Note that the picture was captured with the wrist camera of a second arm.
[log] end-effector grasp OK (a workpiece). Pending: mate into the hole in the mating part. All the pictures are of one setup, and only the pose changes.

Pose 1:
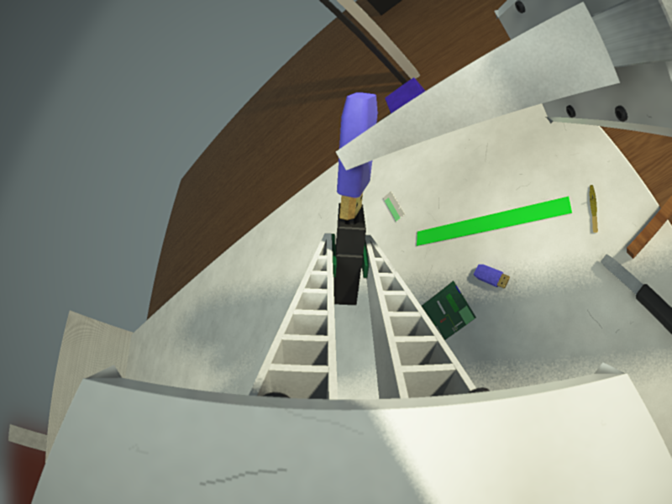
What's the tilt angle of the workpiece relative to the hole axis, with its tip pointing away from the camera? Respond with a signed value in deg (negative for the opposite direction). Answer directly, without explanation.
0

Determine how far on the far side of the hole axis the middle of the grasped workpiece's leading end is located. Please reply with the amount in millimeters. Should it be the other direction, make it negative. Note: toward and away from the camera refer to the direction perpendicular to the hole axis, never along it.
0.0

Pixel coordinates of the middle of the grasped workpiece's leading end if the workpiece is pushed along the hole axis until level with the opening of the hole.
[351, 214]

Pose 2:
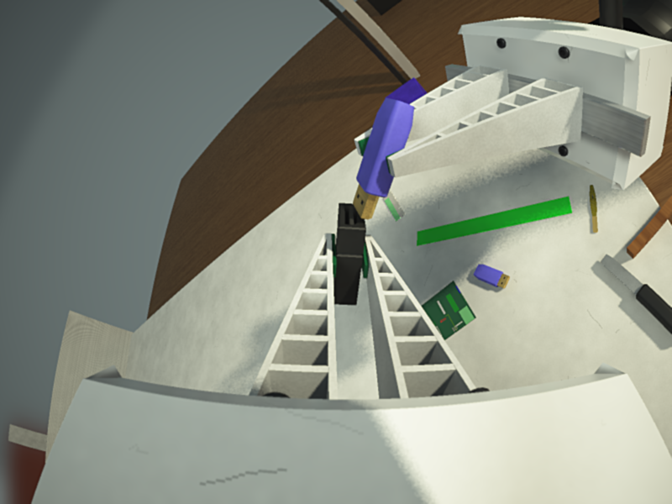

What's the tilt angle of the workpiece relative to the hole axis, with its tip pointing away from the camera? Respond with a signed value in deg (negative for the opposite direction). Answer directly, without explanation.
-9

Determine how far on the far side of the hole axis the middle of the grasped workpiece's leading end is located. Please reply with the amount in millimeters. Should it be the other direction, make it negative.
0.7

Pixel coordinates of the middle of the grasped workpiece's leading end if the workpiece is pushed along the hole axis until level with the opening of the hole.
[362, 214]

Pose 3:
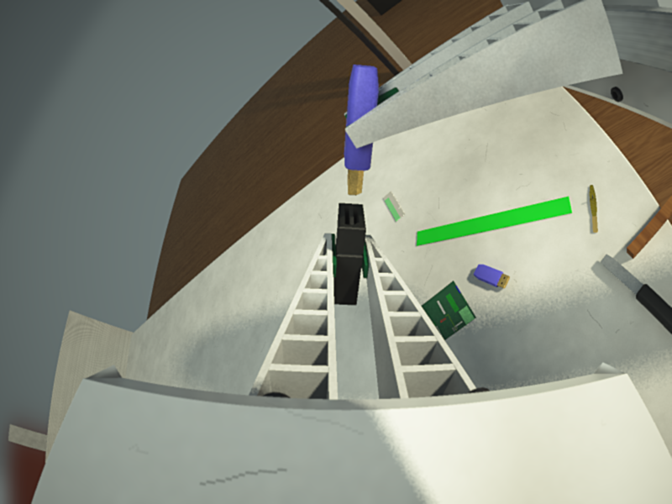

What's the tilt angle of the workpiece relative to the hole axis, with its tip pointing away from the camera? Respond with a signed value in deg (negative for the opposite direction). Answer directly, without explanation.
0

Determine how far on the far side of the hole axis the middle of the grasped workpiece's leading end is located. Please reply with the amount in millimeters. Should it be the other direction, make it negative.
0.0

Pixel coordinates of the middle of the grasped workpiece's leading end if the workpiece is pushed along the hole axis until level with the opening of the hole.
[351, 214]

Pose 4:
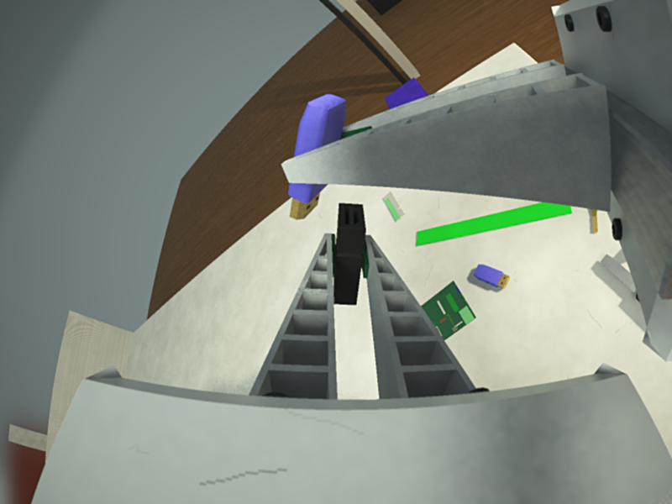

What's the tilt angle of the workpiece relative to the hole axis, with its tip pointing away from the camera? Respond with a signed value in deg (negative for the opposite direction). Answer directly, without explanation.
10

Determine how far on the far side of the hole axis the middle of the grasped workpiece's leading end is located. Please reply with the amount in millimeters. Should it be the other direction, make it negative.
-0.2

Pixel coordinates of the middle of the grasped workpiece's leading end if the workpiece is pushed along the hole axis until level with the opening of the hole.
[305, 212]

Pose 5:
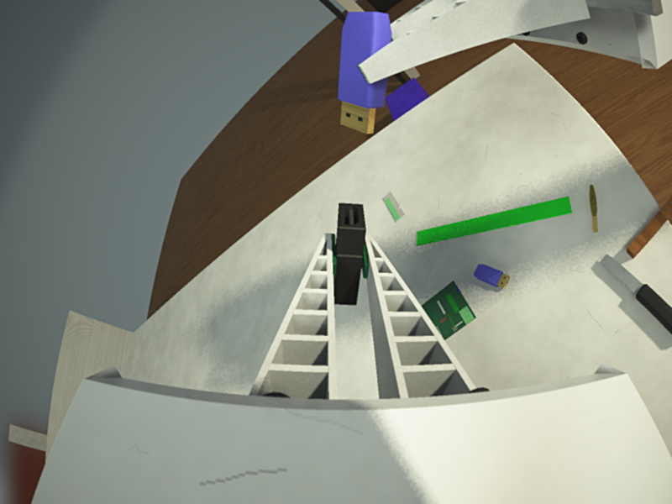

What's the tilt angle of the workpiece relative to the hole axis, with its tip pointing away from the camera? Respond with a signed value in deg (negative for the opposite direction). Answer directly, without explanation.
2

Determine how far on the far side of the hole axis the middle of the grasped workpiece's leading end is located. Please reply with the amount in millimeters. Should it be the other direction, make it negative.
10.6

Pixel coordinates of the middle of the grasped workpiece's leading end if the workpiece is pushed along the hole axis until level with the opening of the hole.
[351, 201]

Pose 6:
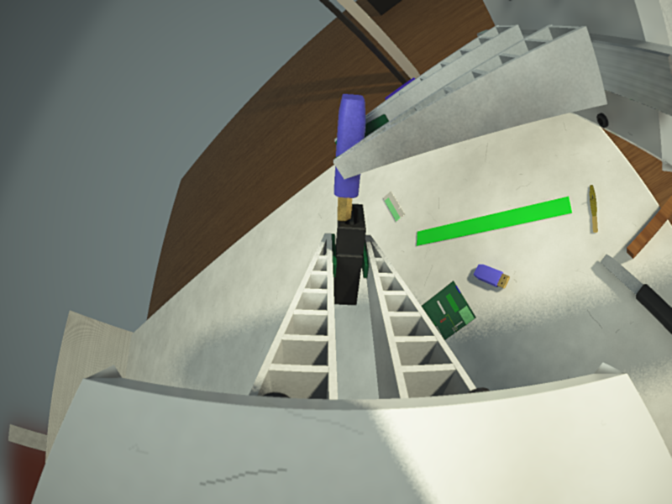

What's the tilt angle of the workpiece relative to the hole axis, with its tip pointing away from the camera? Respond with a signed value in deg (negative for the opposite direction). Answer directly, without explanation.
-1

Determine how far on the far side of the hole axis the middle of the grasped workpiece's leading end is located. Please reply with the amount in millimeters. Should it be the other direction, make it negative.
0.5

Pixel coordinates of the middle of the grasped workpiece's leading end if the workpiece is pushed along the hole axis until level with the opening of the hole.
[343, 213]

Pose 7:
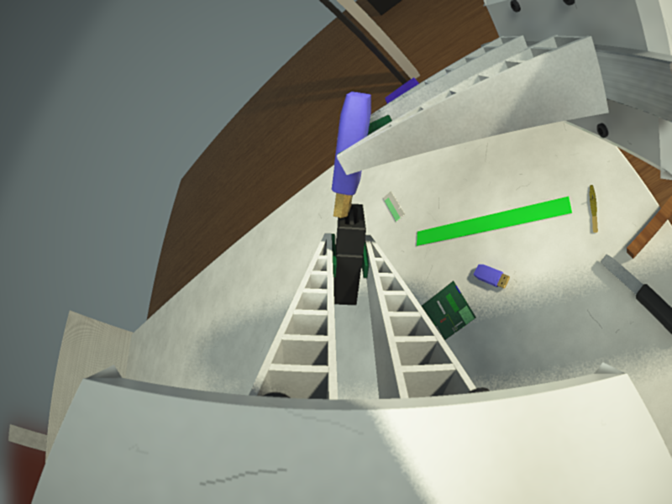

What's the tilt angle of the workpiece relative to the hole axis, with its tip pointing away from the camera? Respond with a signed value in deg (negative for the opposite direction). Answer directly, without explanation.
-2

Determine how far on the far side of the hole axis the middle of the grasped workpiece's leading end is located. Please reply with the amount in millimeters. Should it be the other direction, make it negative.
0.6

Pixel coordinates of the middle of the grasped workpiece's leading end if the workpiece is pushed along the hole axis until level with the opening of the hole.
[342, 213]

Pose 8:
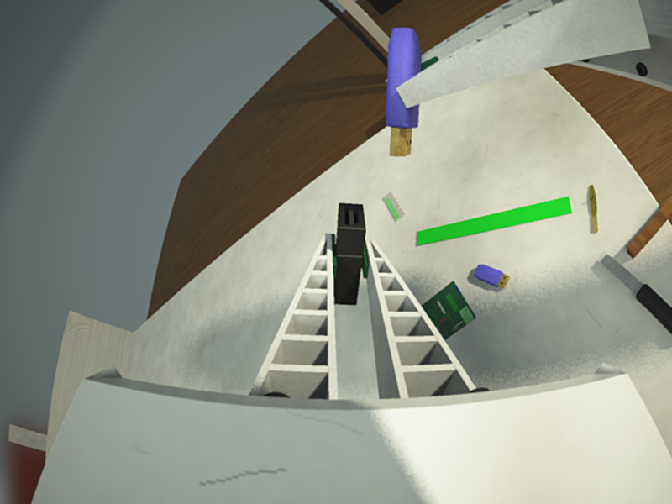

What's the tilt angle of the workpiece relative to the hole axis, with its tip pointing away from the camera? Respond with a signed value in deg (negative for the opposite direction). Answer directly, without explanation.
-11

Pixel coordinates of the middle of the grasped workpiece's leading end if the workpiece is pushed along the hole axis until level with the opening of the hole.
[391, 218]
